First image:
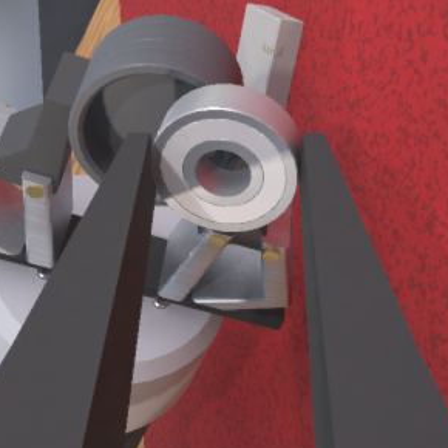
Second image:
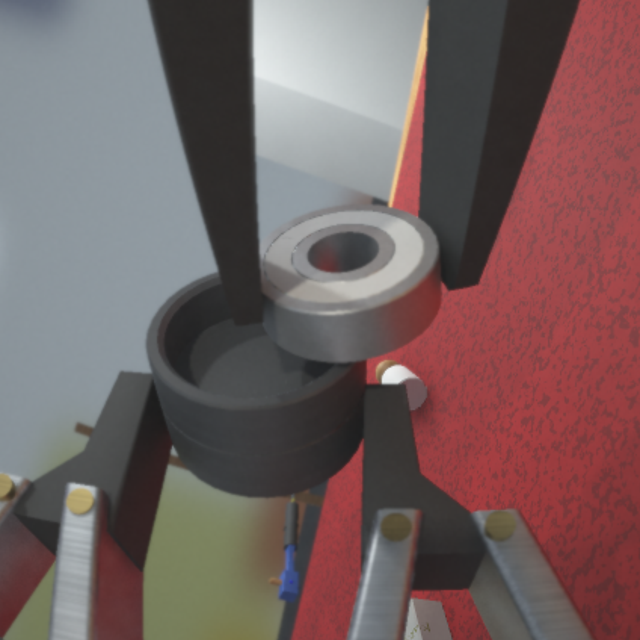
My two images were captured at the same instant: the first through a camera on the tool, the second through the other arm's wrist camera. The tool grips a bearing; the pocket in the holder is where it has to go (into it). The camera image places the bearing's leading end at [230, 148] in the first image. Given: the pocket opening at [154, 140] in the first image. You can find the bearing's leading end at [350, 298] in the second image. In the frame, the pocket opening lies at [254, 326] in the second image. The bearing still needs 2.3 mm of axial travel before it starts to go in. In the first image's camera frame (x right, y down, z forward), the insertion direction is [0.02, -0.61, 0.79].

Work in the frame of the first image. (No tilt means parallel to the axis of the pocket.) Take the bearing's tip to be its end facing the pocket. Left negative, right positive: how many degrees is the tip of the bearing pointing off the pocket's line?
7°
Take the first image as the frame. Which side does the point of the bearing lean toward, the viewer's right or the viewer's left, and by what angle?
The viewer's right, 7°
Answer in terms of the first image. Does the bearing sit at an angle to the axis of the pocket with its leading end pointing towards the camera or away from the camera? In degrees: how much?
0°
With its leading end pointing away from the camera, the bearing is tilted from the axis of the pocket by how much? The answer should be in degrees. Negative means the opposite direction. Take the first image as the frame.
0
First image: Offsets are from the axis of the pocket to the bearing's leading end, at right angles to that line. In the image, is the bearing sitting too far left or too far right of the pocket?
Right
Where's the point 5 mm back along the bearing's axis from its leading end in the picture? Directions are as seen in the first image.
[227, 160]
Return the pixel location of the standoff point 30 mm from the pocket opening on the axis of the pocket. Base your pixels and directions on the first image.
[135, 228]
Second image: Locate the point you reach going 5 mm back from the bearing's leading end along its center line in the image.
[346, 275]
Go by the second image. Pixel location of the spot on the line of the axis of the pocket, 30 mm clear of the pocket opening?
[237, 165]
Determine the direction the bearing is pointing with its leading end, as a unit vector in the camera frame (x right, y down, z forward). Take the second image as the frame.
[0.10, 0.86, 0.50]
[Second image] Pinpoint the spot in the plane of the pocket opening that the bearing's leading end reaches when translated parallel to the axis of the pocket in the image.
[350, 309]
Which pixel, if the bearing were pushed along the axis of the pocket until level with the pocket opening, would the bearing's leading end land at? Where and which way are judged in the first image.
[231, 142]
